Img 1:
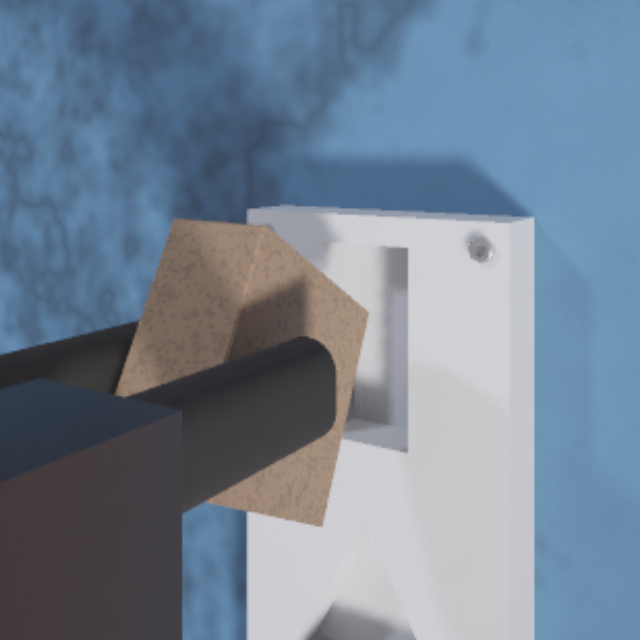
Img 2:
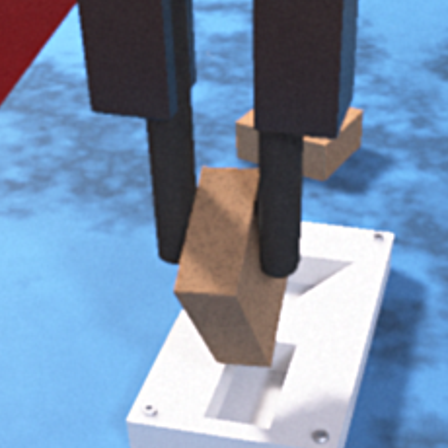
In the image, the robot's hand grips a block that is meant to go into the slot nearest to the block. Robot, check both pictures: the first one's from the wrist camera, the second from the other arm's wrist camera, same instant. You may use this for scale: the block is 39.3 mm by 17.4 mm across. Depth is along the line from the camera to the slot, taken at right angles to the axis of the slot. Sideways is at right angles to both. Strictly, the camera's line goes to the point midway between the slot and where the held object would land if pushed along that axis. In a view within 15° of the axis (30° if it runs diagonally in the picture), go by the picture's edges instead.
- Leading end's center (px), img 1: [307, 407]
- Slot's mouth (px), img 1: [364, 344]
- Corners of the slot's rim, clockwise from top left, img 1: [323, 241], [408, 247], [408, 453], [323, 434]
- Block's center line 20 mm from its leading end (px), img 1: [258, 383]
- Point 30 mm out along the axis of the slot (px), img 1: [281, 378]
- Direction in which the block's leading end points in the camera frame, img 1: [0.37, 0.46, 0.80]
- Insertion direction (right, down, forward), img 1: [0.52, 0.00, 0.85]
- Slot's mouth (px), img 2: [252, 379]
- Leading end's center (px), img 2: [255, 308]
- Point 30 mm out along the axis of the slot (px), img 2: [250, 301]
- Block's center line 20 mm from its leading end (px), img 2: [240, 276]
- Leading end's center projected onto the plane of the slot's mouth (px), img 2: [256, 365]
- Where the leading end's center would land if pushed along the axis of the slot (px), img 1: [366, 378]
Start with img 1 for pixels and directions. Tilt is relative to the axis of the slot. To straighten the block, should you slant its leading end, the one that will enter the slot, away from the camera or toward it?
toward
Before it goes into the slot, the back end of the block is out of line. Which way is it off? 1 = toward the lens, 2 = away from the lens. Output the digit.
1
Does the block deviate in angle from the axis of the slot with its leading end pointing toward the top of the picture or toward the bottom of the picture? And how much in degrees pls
21° down
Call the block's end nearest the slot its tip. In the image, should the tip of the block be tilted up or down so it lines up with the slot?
up
